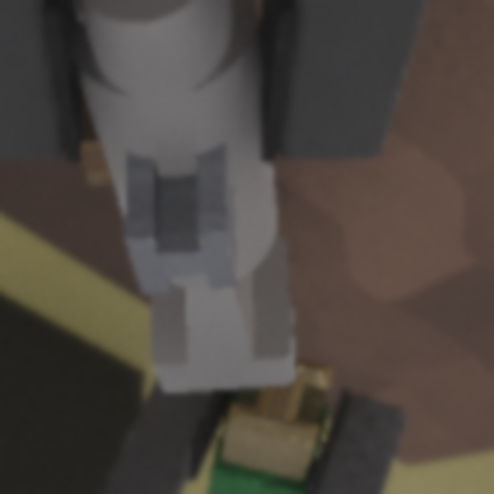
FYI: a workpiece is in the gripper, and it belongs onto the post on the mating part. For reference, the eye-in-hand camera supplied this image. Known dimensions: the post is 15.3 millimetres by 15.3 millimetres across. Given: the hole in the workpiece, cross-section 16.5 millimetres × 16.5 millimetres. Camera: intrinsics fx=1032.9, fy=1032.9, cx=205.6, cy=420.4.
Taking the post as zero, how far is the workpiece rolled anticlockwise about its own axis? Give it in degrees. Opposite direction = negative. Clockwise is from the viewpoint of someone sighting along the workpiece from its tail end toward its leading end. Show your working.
Across its leading end, its midline runs from [161, 334] to [292, 325]
Matched to the post, that would run from [163, 318] to [291, 341]
So it's rolled about 16° anticlockwise
Answer: 16

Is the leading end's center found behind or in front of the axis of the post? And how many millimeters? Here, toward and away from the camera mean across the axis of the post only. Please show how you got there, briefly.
Leading end at [226, 329], post at [281, 391]
Gap along the axis ≈ 18.2 mm
Pushed straight on, it lands at [221, 377]
Its miss has a component of 3.6 px away from the viewer
Scale that way ≈ 5.41 px/mm
Offset = 3.6 / 5.41 = 0.7 mm
Answer: Behind, 0.7 mm

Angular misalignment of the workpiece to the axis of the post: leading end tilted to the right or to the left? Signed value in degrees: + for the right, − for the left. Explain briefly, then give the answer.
Leading end at [226, 329]
50 mm back along its center line: [179, 109]
If it were straight, that would be at [246, 123]
The difference has a component of 68.9 px to the left
At about 9.17 px/mm, that's 68.9 / 9.17 = 7.5 mm
Its tail end leans asin(7.5 / 50) = 9° that way, so its leading end points to the right
Answer: 9

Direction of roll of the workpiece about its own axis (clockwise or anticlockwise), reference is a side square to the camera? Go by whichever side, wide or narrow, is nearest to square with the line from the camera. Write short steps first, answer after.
Across its leading end, its midline runs from [161, 334] to [292, 325]
Square to the camera, that would run from [161, 343] to [291, 316]
So it's rolled about 9° clockwise
Answer: Clockwise

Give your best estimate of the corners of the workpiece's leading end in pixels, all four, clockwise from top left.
[161, 278], [289, 268], [296, 384], [161, 394]

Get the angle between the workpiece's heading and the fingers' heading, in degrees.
9°

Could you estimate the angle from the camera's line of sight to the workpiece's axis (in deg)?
29°

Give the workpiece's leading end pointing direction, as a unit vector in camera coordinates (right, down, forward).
[0.12, 0.40, 0.91]

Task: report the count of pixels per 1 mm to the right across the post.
5.9
